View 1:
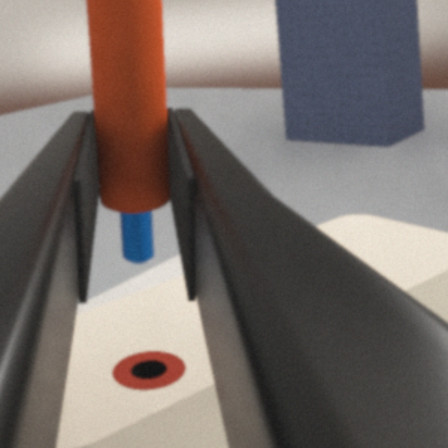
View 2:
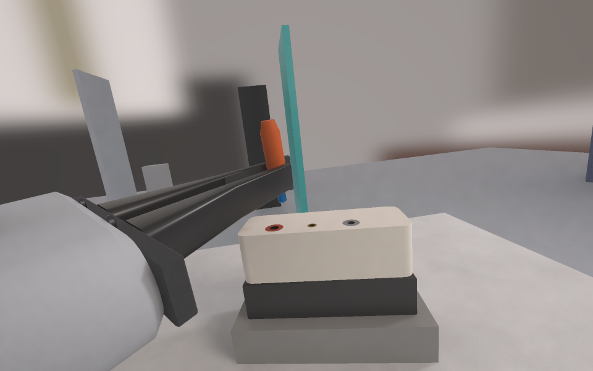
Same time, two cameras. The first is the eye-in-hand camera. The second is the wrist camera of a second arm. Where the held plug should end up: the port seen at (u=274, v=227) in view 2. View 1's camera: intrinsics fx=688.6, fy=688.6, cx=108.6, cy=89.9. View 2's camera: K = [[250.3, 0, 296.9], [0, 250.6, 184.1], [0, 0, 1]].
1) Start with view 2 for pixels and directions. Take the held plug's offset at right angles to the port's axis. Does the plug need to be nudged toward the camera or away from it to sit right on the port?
Toward it
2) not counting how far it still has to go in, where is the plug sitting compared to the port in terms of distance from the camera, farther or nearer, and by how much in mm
farther, 7 mm
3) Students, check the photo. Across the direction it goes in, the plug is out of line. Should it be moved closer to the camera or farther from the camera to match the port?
Closer
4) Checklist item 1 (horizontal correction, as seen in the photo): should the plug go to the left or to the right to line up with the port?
Left
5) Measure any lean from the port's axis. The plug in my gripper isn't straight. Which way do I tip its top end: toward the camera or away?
Away from the camera.
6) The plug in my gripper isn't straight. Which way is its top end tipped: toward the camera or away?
Toward the camera.
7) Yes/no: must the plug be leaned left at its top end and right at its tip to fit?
no
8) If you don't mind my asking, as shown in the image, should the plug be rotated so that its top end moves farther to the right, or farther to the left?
Its top end should move 3° farther to the right.
